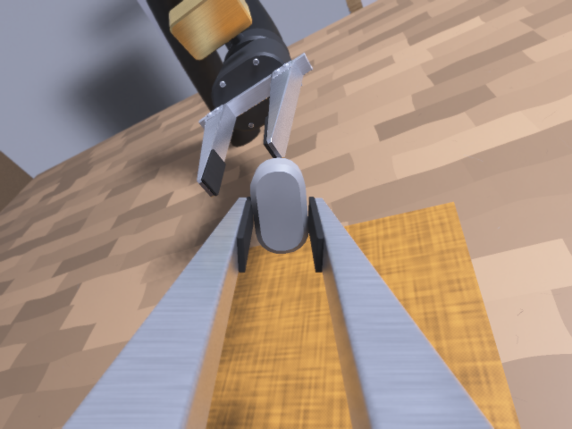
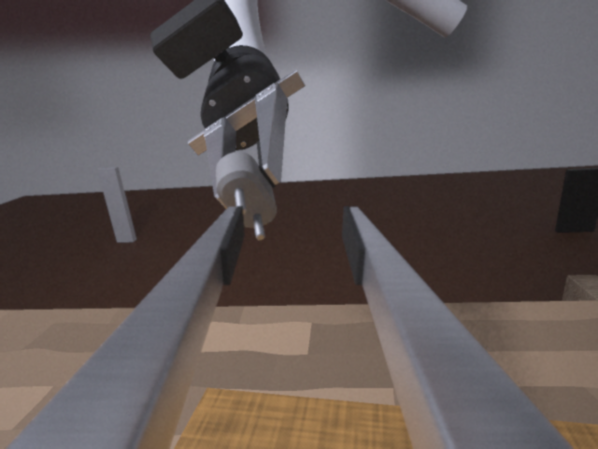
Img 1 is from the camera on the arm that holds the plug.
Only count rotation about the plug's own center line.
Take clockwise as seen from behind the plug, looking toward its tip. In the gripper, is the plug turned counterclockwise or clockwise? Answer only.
Counterclockwise

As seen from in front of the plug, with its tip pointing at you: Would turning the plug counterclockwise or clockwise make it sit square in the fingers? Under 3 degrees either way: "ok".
Counterclockwise

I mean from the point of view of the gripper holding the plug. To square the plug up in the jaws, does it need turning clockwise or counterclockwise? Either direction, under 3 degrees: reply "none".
Clockwise
